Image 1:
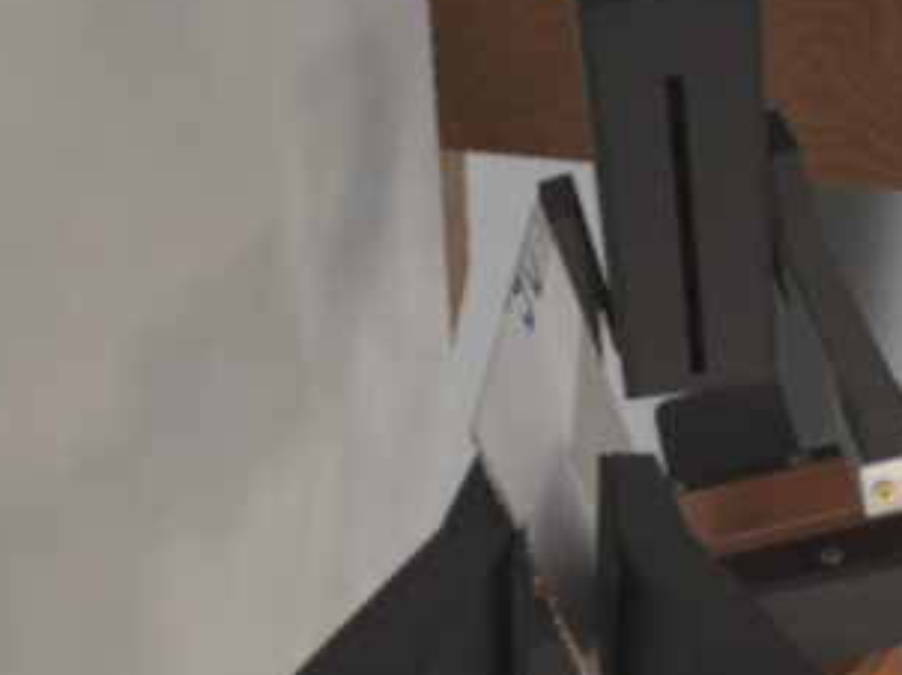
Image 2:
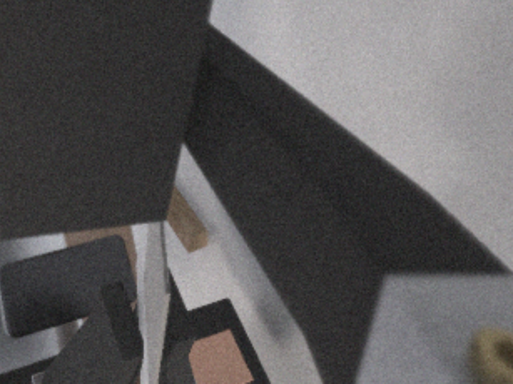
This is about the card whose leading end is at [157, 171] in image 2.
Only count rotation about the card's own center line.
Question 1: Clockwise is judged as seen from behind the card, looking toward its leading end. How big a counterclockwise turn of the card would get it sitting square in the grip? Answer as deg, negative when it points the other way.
-21

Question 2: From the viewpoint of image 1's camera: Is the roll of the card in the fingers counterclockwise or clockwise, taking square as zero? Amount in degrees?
21° counterclockwise
